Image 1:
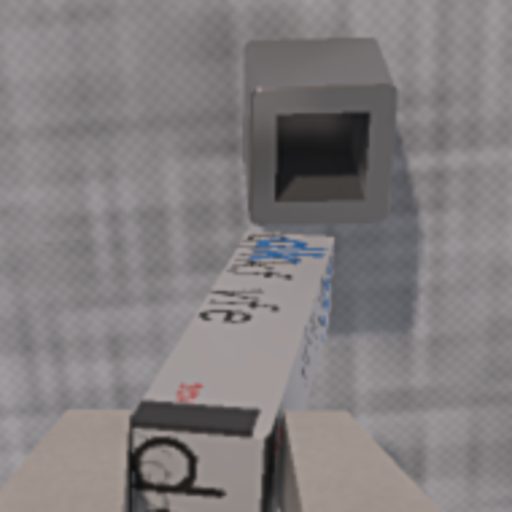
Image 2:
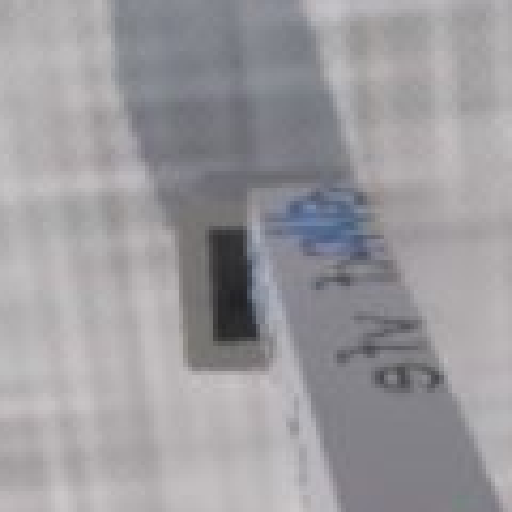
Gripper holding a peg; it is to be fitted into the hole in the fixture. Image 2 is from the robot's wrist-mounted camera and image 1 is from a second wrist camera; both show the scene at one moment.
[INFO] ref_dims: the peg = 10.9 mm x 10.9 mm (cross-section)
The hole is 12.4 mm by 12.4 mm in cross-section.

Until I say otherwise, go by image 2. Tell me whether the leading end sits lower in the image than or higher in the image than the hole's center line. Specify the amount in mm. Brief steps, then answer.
Leading end at [305, 239], hole at [267, 284]
Gap along the axis ≈ 19.8 mm
Pushed straight in, it lands at [315, 210]
Its miss has a component of 75.0 px up in the image
Scale that way ≈ 9.41 px/mm
Offset = 75.0 / 9.41 = 8.0 mm
So: 8.0 mm higher
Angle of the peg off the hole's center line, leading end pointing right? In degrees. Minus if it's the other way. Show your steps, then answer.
Leading end at [305, 239]
50 mm back along its center line: [390, 492]
If it were straight, that would be at [268, 350]
The difference has a component of 119.3 px right
At about 13.87 px/mm, that's 119.3 / 13.87 = 8.6 mm
Its tail end leans asin(8.6 / 50) = 10° that way, so its leading end points left
So: -10
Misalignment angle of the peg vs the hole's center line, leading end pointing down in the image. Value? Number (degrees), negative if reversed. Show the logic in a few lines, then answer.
Leading end at [305, 239]
50 mm back along its center line: [390, 492]
If it were straight, that would be at [268, 350]
The difference has a component of 148.4 px down in the image
At about 13.57 px/mm, that's 148.4 / 13.57 = 10.9 mm
Its tail end leans asin(10.9 / 50) = 13° that way, so its leading end points up in the image
So: -13
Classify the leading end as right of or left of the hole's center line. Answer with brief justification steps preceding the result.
Leading end at [305, 239], hole at [267, 284]
Gap along the axis ≈ 19.8 mm
Pushed straight in, it lands at [315, 210]
Its miss has a component of 50.0 px right
Scale that way ≈ 9.24 px/mm
Offset = 50.0 / 9.24 = 5.4 mm
So: right
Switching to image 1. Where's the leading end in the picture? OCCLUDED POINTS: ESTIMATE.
[288, 276]
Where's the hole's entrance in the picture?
[321, 158]
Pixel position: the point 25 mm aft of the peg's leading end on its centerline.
[267, 327]
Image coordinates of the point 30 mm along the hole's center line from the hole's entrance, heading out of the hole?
[344, 252]
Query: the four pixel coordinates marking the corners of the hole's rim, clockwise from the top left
[276, 114], [370, 111], [365, 200], [274, 202]
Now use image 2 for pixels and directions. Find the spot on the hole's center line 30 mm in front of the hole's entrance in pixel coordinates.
[243, 343]
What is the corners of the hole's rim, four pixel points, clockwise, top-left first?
[206, 228], [321, 225], [326, 340], [214, 343]
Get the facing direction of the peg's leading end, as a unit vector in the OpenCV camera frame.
[-0.16, -0.58, 0.80]
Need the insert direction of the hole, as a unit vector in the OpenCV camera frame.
[0.01, -0.39, 0.92]
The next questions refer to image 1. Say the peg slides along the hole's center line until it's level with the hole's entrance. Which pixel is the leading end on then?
[278, 213]
